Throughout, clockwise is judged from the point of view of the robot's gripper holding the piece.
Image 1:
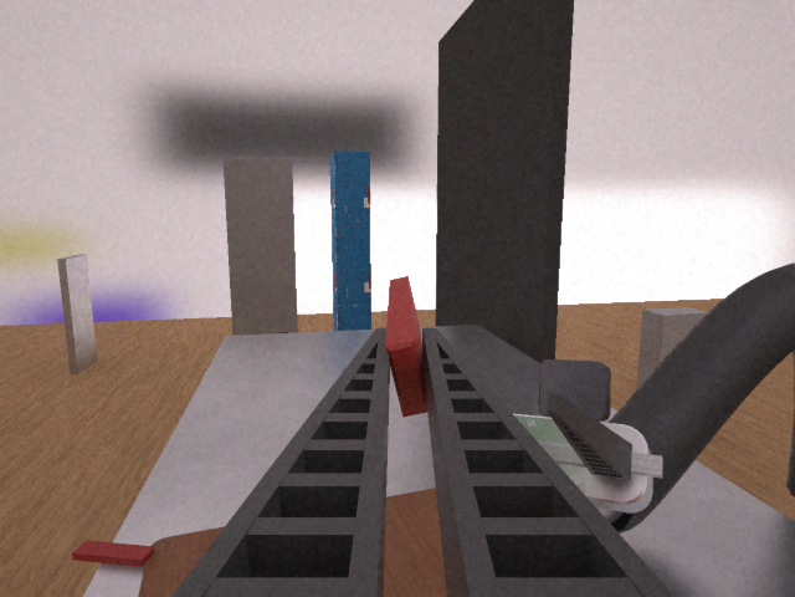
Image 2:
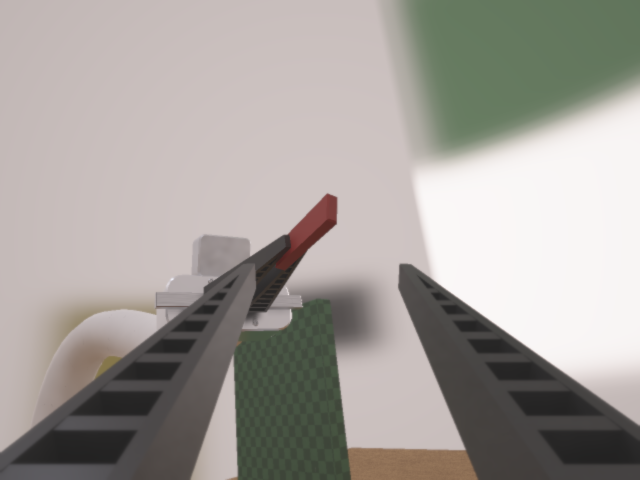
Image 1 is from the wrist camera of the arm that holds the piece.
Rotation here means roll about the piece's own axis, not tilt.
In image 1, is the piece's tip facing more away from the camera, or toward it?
away
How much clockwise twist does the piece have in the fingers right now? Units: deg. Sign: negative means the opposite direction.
-12.9
